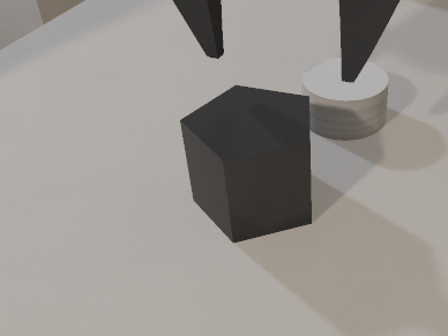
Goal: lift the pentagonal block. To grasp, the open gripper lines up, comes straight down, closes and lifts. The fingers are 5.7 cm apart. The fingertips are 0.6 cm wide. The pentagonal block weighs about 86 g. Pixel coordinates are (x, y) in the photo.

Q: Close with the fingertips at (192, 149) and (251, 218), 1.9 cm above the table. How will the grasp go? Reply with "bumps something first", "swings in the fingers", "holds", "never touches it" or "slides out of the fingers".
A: holds
